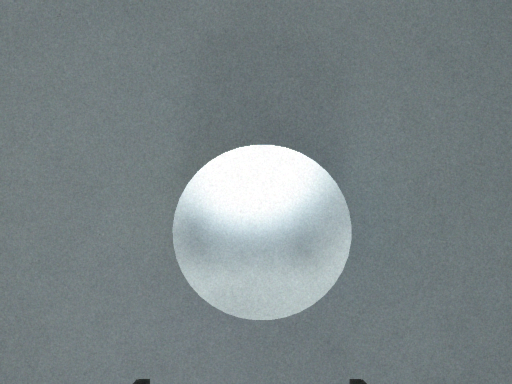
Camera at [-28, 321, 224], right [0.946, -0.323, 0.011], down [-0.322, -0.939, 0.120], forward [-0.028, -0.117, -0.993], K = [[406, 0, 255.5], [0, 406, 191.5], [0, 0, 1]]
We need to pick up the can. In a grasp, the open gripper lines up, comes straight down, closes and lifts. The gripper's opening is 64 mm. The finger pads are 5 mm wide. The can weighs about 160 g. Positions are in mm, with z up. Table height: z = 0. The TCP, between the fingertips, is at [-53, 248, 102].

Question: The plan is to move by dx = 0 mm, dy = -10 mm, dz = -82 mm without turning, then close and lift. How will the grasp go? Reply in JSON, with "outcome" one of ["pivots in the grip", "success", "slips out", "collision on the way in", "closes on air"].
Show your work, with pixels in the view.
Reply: Open fingertips: [195, 309] and [318, 309]
Their height above the table: 20 mm
Way in: clear.
The fingers overlap it by 15 mm from their tips.
They meet a corner or a slope.
That's too steep for friction to hold.
Answer: {"outcome": "slips out"}
